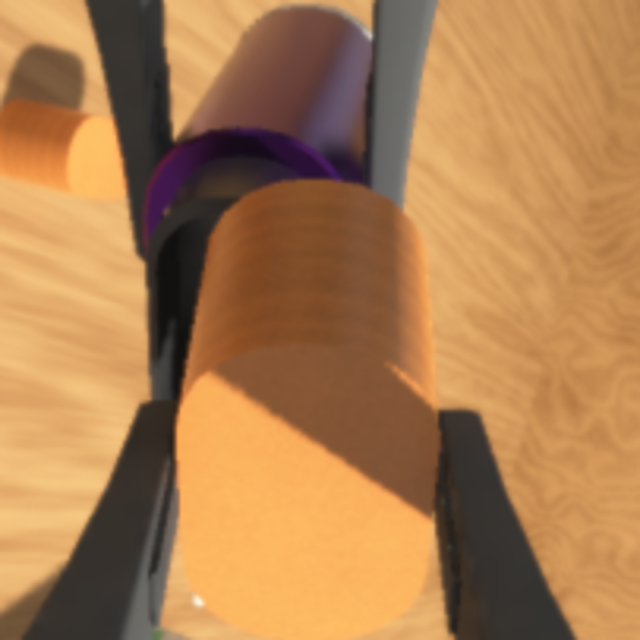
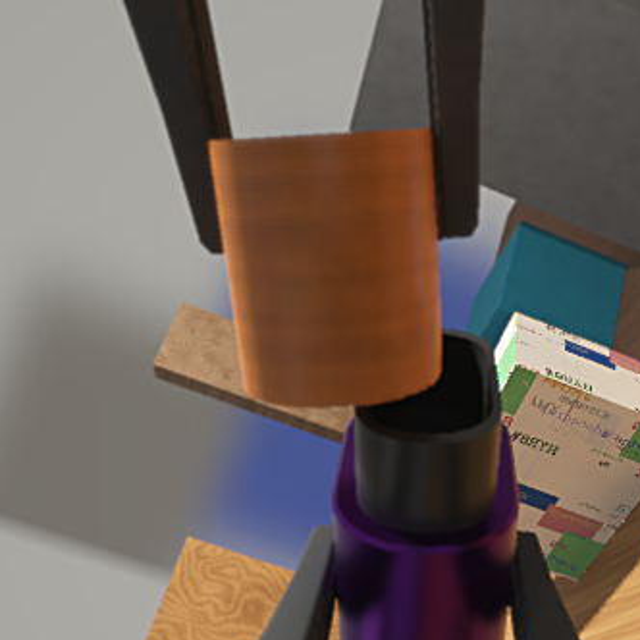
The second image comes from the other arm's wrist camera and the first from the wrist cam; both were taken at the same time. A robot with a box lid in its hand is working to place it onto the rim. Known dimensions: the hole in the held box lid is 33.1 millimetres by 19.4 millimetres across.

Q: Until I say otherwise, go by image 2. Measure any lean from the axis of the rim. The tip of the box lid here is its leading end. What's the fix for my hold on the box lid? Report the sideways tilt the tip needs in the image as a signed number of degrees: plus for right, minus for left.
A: -3.7°
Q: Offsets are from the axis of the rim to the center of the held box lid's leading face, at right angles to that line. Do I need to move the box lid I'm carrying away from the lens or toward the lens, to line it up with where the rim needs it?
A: I need to move it away from the lens.
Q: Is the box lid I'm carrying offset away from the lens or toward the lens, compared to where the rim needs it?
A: It's offset toward the lens.
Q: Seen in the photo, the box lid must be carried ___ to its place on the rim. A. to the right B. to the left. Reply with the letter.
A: A
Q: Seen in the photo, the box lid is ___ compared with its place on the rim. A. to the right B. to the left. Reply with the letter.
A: B
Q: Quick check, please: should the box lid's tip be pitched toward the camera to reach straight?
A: No
